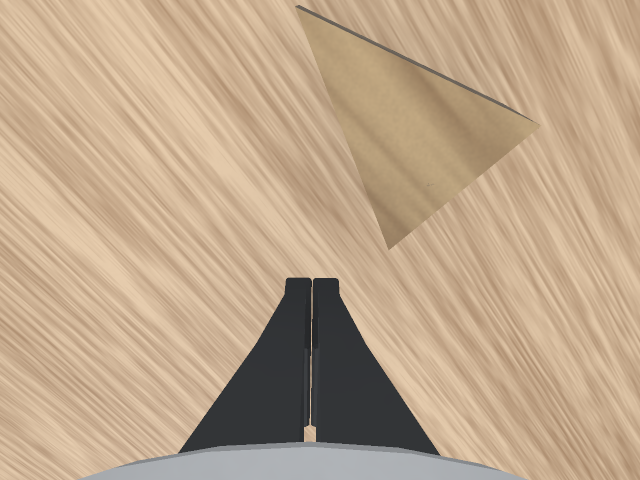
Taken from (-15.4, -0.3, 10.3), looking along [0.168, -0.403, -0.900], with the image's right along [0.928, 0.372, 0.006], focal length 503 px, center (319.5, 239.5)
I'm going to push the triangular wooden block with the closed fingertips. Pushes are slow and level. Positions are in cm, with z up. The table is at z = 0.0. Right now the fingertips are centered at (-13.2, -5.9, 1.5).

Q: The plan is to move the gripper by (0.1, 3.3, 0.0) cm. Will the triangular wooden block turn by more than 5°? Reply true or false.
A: true

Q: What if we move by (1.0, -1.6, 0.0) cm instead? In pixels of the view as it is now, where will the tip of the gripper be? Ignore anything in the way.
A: (326, 384)

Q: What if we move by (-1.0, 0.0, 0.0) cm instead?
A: (266, 300)
